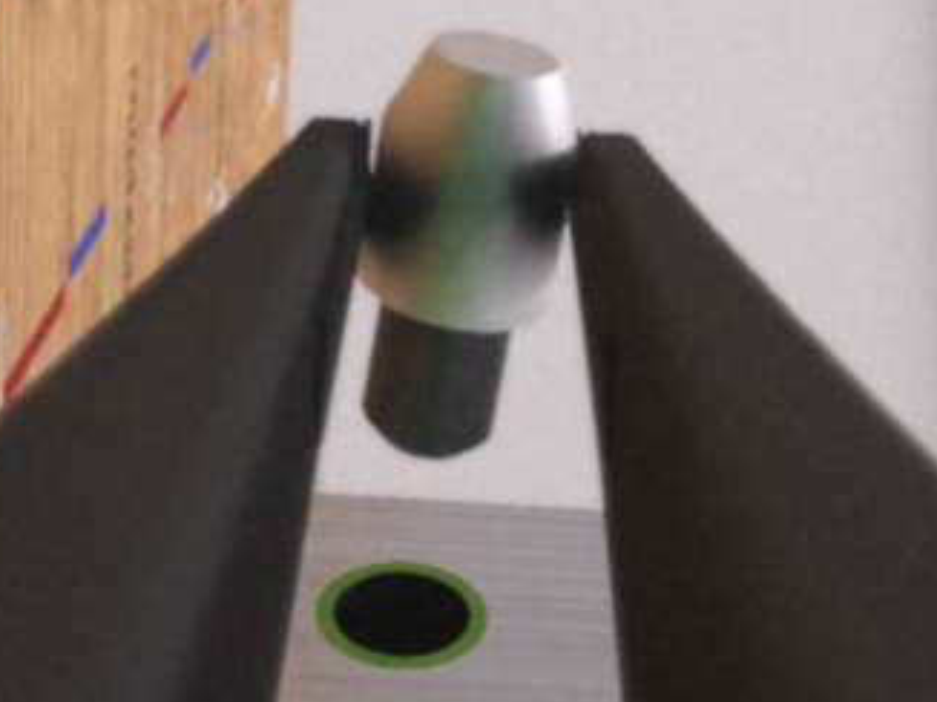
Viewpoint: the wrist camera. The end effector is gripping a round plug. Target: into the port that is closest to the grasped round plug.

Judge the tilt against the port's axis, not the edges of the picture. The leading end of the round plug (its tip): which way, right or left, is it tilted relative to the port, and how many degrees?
Left, 8°
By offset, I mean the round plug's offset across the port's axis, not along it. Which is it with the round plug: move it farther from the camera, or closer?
Move it closer to the camera, 1 mm.
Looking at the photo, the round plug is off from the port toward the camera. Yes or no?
No
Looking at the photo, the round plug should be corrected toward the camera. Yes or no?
Yes
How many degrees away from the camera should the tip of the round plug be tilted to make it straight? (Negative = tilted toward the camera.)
-3°
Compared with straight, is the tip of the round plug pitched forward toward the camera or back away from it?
The tip is pitched back away from the camera.
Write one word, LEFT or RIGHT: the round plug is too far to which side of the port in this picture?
RIGHT
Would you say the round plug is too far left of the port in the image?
No
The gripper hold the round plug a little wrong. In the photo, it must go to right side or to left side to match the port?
Left side
